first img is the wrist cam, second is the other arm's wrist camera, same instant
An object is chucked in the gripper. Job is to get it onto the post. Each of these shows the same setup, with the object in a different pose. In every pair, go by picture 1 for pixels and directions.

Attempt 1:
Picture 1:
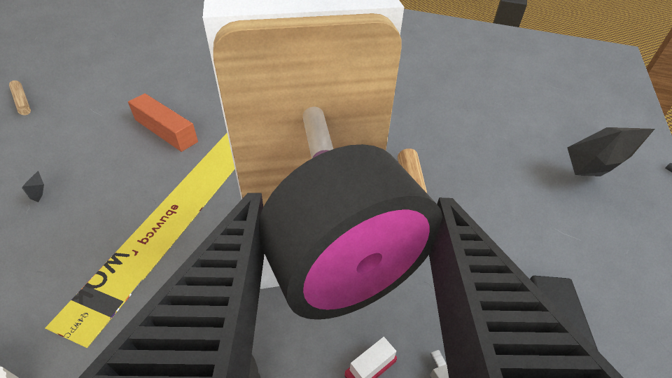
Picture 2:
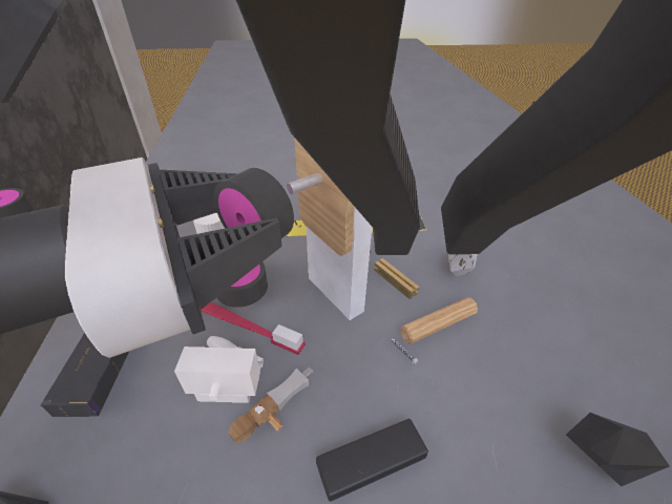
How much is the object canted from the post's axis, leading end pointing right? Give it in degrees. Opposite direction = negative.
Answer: -16
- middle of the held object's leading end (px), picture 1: (332, 208)
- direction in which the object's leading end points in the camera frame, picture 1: [-0.46, -0.64, 0.62]

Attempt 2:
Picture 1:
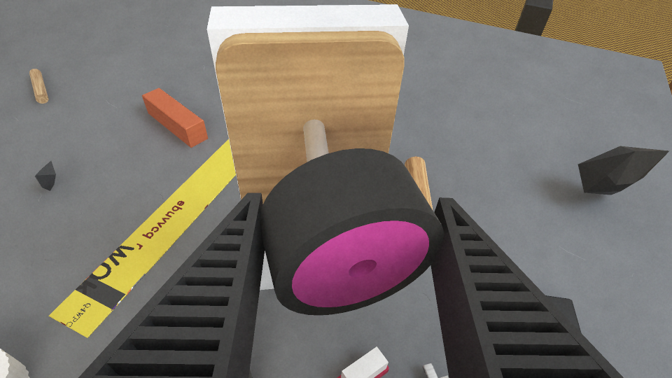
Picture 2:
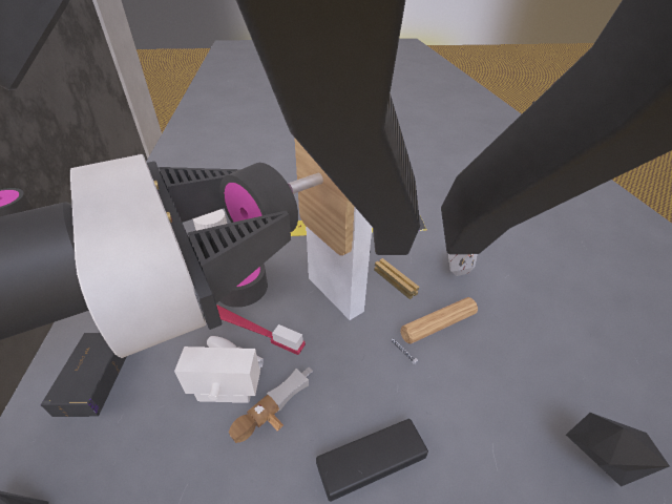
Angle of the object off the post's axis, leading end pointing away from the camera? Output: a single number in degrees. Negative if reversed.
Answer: -1
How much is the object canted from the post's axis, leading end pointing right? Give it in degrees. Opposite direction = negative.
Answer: -11
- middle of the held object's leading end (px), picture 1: (337, 207)
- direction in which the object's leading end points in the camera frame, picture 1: [-0.30, -0.70, 0.64]

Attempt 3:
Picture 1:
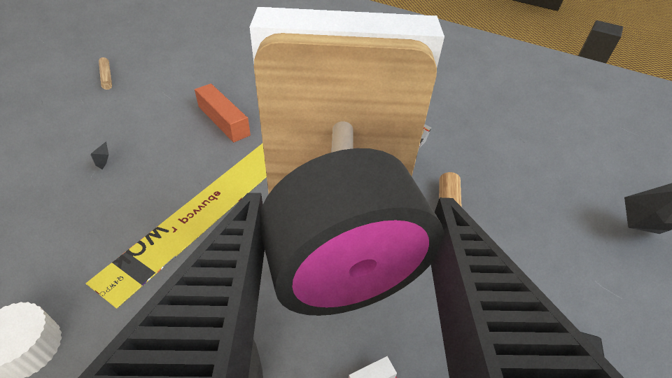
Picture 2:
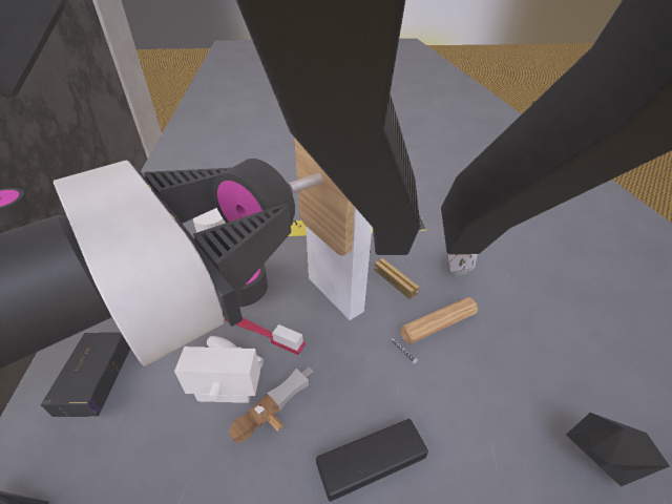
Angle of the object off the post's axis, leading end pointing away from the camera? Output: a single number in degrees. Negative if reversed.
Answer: -2
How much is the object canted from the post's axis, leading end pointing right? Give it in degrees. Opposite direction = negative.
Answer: -20
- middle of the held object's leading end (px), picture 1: (336, 207)
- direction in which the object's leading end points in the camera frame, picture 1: [-0.31, -0.70, 0.64]
